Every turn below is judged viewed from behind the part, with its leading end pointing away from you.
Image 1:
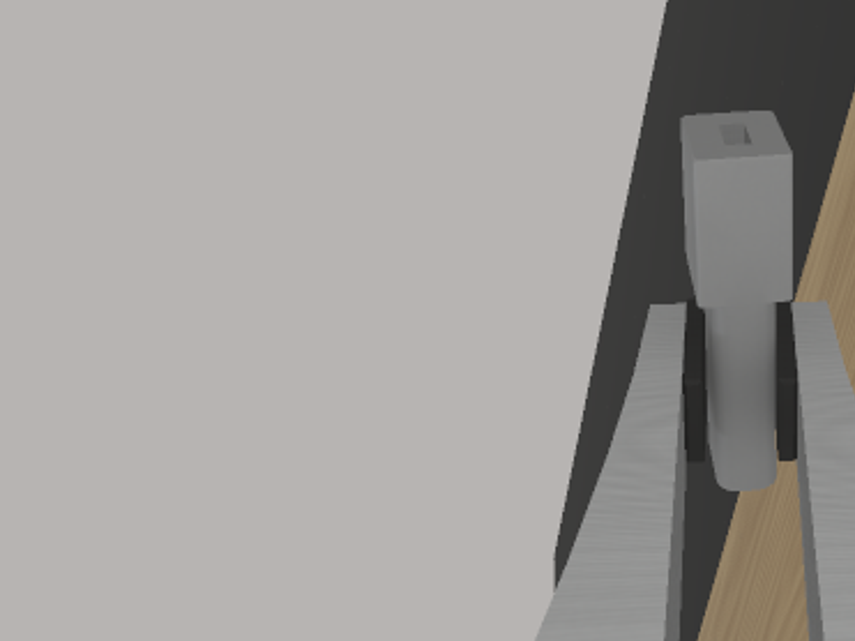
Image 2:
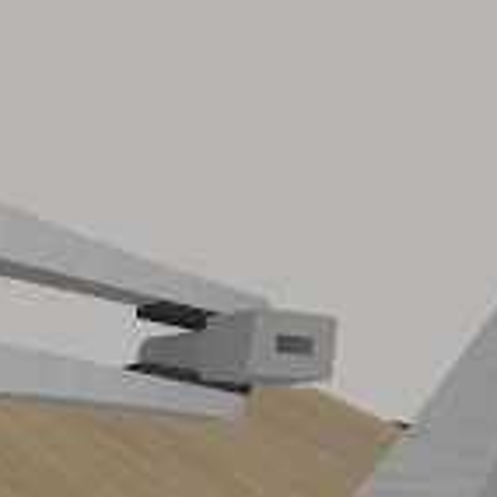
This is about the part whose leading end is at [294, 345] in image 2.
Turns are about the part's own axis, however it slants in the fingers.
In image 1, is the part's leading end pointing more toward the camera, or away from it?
toward

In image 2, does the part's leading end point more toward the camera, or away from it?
toward
